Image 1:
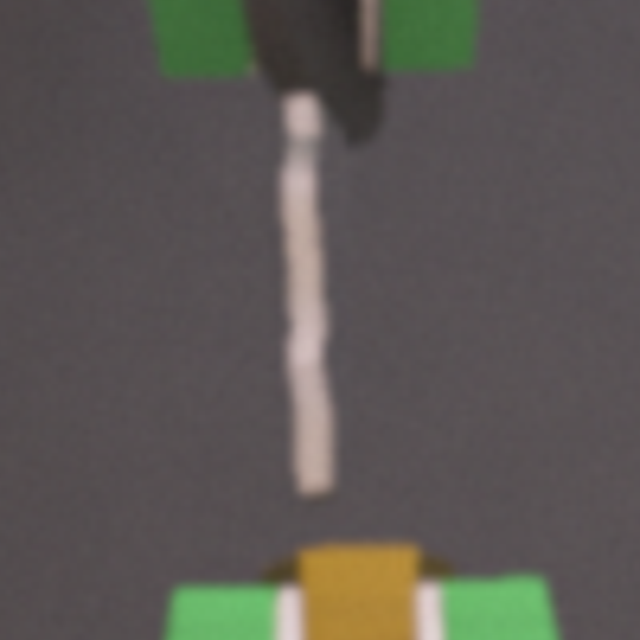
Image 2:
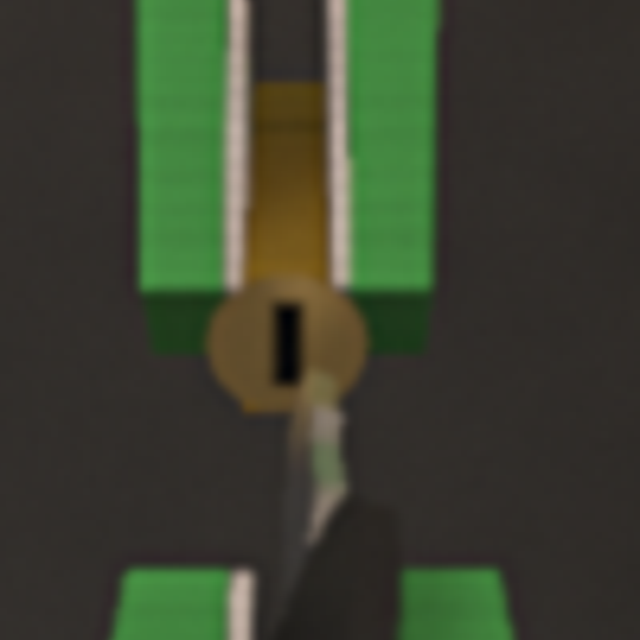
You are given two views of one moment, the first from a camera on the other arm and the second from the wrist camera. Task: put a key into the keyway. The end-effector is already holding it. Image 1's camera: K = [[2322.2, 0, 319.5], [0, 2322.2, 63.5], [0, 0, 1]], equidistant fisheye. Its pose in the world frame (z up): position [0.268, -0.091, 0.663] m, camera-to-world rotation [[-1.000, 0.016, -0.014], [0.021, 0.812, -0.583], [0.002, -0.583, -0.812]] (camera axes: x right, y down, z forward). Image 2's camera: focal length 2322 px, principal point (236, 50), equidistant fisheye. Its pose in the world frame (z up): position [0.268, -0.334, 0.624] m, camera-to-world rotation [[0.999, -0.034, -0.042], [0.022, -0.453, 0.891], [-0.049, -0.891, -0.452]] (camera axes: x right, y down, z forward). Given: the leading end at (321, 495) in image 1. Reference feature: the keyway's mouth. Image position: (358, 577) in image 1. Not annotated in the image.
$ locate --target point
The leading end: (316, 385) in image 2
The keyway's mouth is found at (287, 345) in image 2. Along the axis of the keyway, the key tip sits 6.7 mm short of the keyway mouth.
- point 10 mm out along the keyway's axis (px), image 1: (354, 451)
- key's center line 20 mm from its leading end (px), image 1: (317, 255)
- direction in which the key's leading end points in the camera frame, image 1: [0.02, 0.87, -0.50]
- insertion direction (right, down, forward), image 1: [0.02, 0.87, -0.50]
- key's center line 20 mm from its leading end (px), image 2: (316, 504)
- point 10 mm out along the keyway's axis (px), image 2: (286, 398)
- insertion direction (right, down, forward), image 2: [0.03, -0.36, 0.93]
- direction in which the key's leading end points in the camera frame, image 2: [0.03, -0.36, 0.93]
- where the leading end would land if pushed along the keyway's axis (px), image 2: (316, 349)
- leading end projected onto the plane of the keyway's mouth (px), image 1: (323, 580)
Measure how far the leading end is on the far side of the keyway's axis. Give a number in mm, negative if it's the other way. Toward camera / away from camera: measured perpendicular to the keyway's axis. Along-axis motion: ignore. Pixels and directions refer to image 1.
0.5
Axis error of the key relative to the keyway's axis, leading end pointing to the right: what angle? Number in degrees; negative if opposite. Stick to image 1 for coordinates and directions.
0
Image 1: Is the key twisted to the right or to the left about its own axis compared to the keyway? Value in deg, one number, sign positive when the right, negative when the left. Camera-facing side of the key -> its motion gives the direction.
-19
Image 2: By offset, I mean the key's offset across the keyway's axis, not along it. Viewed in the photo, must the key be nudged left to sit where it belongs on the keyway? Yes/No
Yes
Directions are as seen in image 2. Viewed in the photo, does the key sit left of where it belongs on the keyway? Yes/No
No
